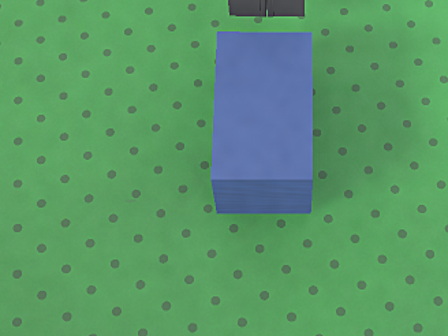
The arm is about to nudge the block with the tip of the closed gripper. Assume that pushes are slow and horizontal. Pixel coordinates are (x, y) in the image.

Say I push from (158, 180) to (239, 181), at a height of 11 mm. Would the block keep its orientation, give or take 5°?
No
